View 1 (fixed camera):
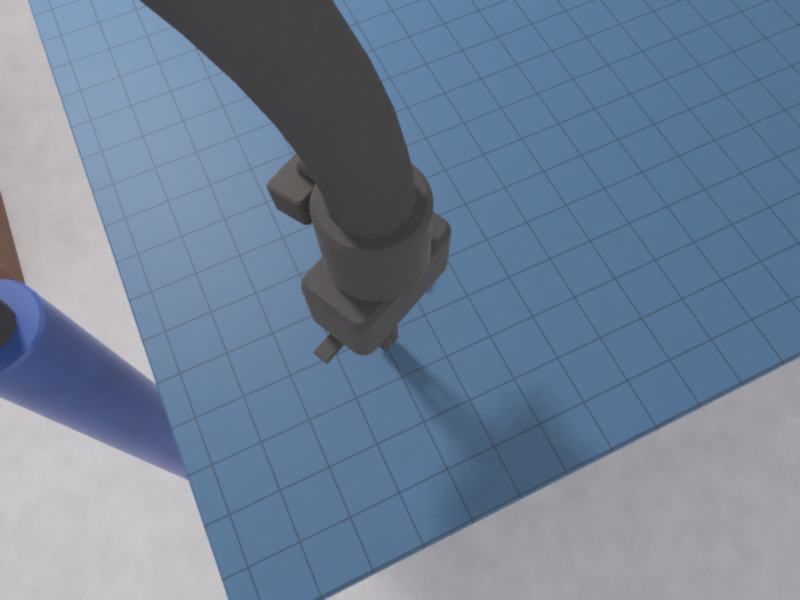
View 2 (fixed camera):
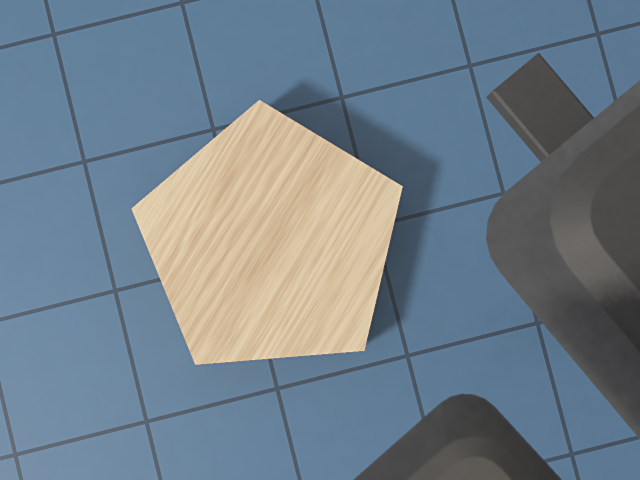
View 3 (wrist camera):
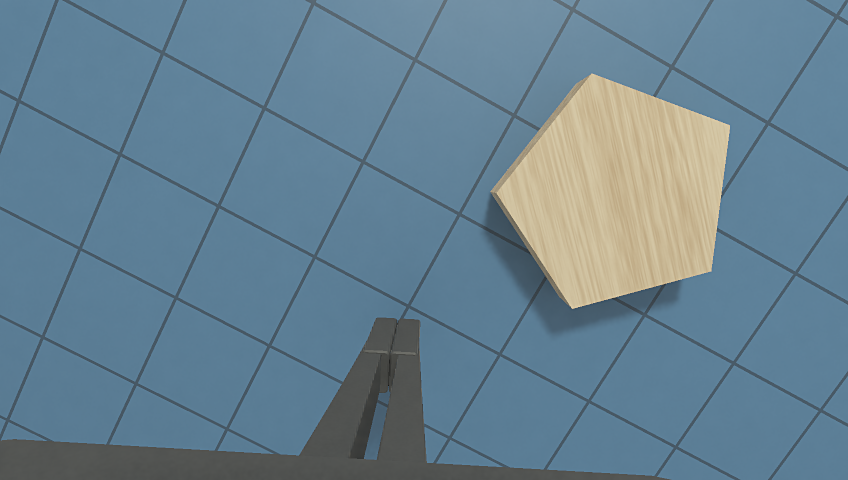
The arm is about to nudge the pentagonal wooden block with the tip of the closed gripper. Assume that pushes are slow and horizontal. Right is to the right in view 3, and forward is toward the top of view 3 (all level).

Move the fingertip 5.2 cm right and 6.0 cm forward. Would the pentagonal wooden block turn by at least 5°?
Yes.
